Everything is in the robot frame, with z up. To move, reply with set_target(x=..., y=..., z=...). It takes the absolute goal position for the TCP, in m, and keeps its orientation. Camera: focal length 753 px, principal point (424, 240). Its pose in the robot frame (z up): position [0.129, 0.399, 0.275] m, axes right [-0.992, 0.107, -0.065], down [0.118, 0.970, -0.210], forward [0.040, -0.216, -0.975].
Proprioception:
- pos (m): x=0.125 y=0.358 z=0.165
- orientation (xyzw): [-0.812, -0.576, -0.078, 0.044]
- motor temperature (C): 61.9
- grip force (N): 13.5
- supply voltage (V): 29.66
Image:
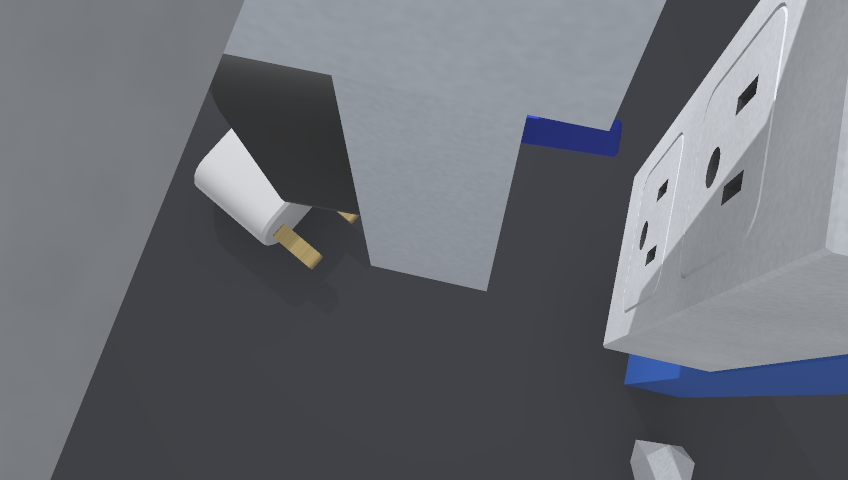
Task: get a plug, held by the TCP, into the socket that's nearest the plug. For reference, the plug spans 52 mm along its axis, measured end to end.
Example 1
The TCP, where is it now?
x=0.125 y=0.358 z=0.165
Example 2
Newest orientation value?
[-0.812, -0.576, -0.078, 0.044]
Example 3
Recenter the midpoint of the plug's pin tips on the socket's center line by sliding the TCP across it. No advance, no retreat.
set_target(x=0.126, y=0.360, z=0.165)
